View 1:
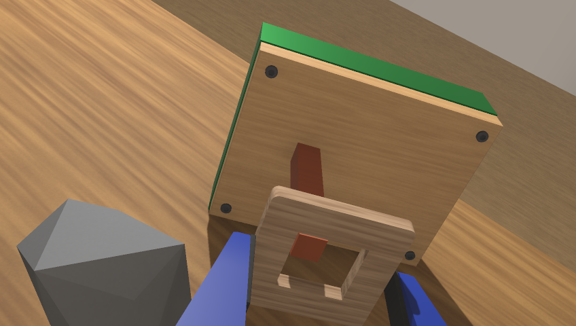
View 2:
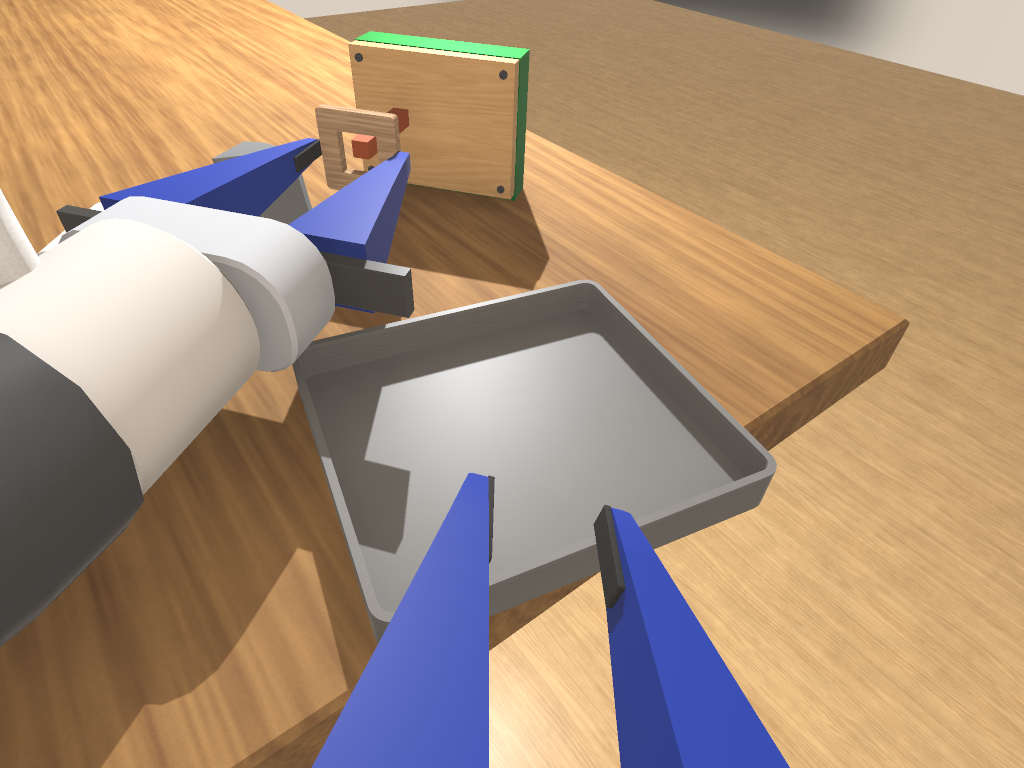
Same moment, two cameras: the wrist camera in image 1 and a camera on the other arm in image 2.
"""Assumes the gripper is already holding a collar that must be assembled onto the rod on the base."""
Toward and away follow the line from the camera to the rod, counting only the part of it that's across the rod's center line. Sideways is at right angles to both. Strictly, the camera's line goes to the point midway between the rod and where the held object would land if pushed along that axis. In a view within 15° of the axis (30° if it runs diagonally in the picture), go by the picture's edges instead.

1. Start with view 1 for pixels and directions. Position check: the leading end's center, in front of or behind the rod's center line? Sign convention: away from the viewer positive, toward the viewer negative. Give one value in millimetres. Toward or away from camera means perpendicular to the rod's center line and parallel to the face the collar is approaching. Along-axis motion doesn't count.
0.4
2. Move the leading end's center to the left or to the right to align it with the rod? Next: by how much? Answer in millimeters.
3.1 mm left
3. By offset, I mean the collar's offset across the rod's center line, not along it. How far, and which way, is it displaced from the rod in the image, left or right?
3.1 mm right
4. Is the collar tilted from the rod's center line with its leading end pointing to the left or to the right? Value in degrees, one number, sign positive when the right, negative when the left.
0
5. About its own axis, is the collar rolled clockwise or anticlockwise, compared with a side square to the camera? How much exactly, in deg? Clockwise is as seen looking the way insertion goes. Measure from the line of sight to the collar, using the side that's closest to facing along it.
23 degrees clockwise
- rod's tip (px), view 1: (308, 248)
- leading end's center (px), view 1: (320, 256)
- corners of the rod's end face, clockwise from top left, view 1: (299, 234), (327, 241), (317, 262), (290, 255)
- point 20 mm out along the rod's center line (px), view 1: (310, 303)
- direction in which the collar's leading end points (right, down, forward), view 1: [-0.01, -0.54, 0.84]
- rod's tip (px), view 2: (360, 149)
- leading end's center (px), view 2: (363, 151)
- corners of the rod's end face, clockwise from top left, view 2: (351, 140), (367, 142), (369, 159), (353, 157)
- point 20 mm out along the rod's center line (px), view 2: (340, 165)
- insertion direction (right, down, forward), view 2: [0.27, -0.63, 0.73]
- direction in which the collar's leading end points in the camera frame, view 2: [0.27, -0.63, 0.73]
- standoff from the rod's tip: 2.8 mm
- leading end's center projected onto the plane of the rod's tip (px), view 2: (365, 149)
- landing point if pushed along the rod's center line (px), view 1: (319, 248)
